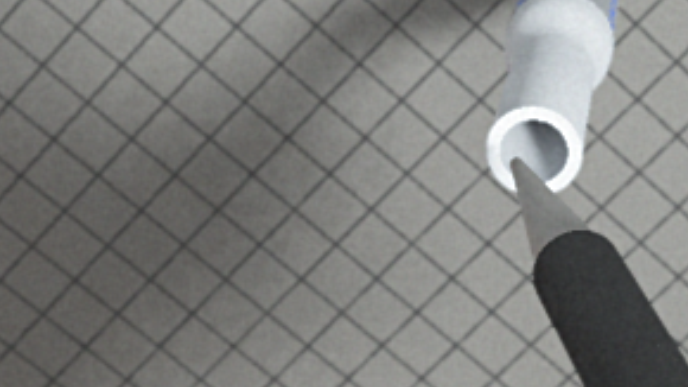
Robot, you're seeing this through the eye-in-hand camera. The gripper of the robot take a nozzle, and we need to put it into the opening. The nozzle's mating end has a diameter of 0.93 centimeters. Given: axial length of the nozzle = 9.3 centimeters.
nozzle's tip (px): (516, 163)
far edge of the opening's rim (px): (526, 182)
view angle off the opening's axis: 22.1°
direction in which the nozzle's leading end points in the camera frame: [-0.30, -0.37, 0.88]

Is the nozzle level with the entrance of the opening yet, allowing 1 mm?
no
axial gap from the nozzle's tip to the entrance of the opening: 14 mm
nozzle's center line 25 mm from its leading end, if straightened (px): (496, 238)
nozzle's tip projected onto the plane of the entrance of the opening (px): (525, 127)

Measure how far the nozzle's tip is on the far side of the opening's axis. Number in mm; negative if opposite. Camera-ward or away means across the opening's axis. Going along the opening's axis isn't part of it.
-3

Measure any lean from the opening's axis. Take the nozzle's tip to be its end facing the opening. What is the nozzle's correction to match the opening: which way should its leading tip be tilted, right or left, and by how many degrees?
Right, 17.1 degrees

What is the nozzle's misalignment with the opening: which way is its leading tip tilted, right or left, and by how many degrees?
Left, 17.1 degrees
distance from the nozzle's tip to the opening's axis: 4 mm
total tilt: 17.4°
